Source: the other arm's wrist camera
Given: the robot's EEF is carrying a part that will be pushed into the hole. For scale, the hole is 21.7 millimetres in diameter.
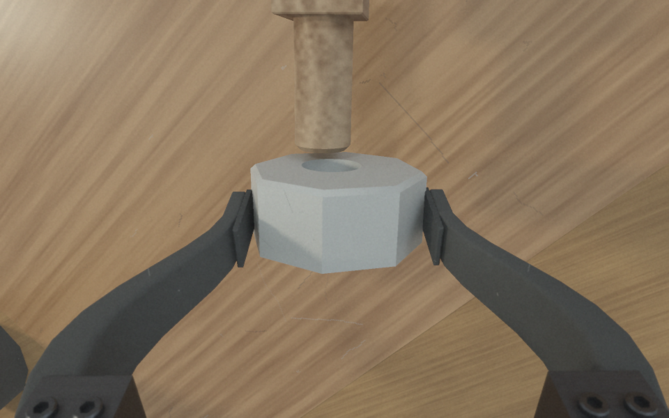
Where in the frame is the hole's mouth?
(331, 165)
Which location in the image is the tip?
(322, 148)
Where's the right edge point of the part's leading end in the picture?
(345, 149)
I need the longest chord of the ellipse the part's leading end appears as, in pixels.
45
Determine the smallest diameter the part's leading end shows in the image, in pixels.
8
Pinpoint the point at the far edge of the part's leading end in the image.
(323, 145)
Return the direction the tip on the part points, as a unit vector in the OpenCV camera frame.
[-0.01, 0.95, 0.31]
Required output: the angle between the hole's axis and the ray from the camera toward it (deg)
77
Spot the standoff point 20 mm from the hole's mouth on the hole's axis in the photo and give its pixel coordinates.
(332, 108)
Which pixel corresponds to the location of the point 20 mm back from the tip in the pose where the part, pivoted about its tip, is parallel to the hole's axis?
(323, 95)
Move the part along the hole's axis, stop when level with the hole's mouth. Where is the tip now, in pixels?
(322, 158)
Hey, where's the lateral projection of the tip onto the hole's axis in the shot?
(331, 155)
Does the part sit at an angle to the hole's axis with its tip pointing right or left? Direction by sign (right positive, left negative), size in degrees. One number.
0
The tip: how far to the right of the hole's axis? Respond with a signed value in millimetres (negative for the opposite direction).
-3.3
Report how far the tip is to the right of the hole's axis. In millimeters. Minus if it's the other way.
-3.3
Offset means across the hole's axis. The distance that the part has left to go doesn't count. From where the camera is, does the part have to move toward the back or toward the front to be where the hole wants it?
front
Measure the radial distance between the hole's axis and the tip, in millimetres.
12.2
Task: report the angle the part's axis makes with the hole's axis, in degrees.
0
